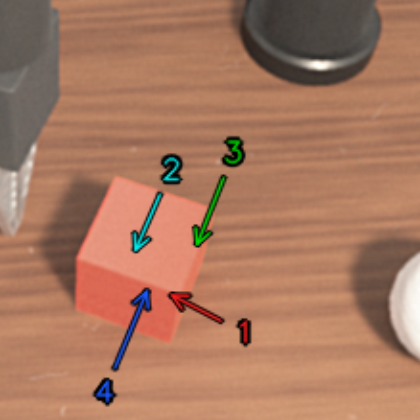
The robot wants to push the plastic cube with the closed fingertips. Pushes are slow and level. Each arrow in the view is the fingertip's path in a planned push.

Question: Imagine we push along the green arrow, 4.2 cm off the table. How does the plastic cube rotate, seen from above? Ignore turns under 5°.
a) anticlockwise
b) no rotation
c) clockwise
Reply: c
